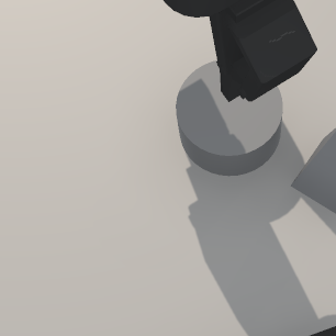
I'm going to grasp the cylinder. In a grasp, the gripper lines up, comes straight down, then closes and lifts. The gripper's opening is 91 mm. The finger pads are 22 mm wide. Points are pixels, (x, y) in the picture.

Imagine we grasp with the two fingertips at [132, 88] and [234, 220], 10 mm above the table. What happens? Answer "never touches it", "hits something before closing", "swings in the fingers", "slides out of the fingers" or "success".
slides out of the fingers
